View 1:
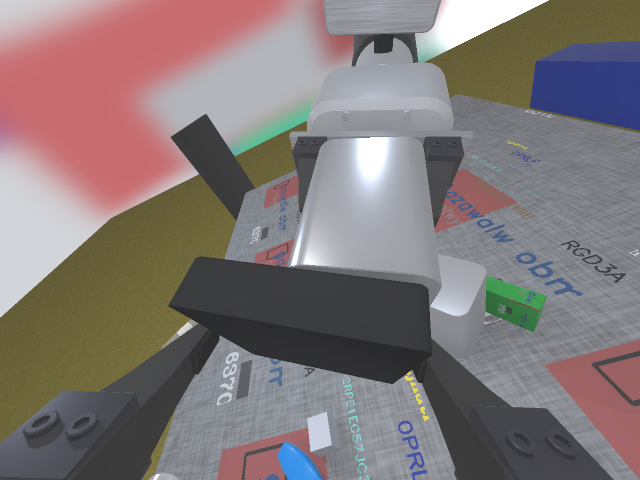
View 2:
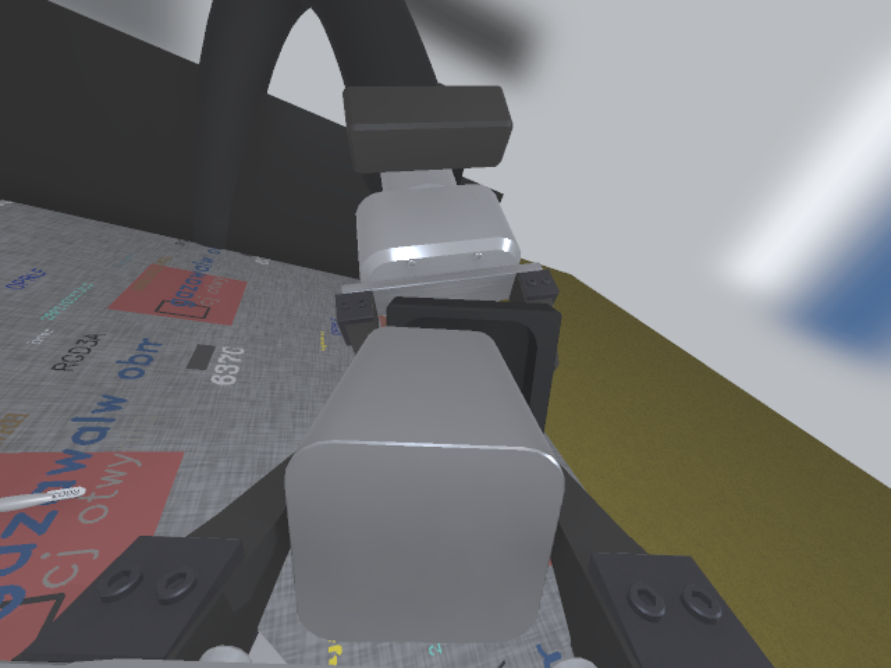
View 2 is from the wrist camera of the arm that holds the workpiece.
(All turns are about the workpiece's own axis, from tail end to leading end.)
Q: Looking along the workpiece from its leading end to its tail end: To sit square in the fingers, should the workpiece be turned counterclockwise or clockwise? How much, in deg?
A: Clockwise, 1°

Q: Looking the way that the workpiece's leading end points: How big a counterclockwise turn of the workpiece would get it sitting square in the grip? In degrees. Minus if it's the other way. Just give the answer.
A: +1

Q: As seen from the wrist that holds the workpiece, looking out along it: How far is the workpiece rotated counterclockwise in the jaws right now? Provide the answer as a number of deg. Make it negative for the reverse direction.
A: -1

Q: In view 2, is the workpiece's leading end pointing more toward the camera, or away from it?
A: Away
